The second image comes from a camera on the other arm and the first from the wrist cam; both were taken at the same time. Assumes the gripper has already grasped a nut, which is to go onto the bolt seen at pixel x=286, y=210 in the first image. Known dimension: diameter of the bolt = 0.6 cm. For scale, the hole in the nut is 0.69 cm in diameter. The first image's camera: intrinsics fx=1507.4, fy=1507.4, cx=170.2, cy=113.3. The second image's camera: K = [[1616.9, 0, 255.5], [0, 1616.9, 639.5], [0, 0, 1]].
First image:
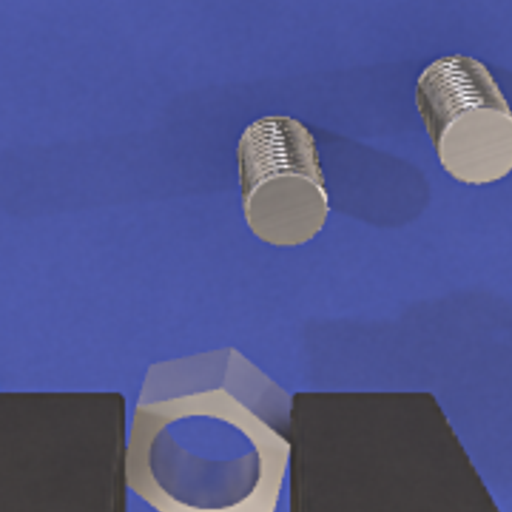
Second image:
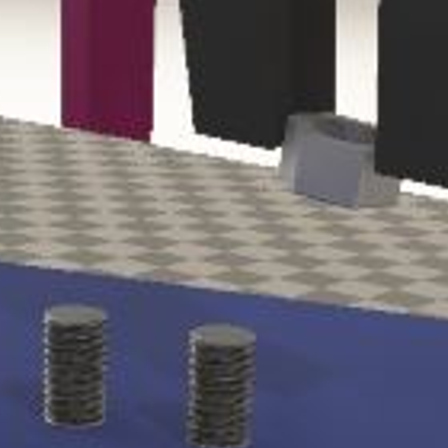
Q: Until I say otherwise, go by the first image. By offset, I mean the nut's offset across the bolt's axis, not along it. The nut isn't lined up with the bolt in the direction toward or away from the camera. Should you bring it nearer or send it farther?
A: Nearer

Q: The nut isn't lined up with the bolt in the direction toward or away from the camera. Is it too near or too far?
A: Too far

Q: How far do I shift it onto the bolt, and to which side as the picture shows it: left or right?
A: 6.4 mm to the right

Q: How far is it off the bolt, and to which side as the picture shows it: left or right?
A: 6.4 mm to the left

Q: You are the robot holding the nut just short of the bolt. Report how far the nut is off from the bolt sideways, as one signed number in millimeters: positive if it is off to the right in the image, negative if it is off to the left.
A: -6.4 mm

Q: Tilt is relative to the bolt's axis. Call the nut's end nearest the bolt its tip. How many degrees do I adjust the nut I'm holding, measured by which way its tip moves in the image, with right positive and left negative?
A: -10°

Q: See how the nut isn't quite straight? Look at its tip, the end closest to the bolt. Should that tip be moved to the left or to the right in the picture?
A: Left

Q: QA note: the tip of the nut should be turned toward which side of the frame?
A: Left
